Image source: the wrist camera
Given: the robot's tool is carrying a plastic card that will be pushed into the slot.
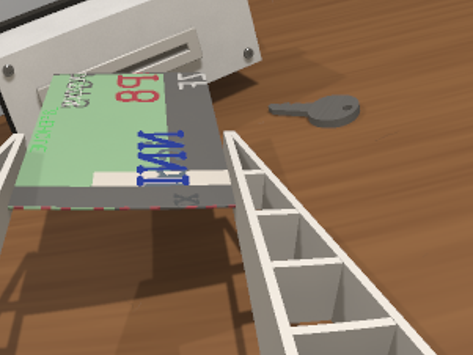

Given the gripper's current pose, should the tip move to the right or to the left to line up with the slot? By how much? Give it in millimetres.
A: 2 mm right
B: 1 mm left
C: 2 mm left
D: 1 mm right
A
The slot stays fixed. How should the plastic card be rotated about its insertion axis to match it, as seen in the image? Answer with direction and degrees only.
counterclockwise 15 degrees
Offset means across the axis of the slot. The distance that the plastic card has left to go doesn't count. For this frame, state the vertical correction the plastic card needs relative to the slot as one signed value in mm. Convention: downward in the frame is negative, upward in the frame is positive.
-4 mm
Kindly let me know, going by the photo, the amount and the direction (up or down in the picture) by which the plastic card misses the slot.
Up, 4 mm
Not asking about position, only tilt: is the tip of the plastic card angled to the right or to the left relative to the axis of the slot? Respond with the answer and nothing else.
right
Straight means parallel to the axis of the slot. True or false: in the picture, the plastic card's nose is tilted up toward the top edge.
True
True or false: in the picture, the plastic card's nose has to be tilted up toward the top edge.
False
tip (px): [129, 73]
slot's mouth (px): [123, 73]
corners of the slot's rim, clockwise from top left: [53, 97], [187, 43], [189, 50], [56, 104]
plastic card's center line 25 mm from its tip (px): [127, 102]
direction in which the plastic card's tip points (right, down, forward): [-0.01, -0.36, 0.93]
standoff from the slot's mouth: 15 mm
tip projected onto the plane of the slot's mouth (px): [116, 63]
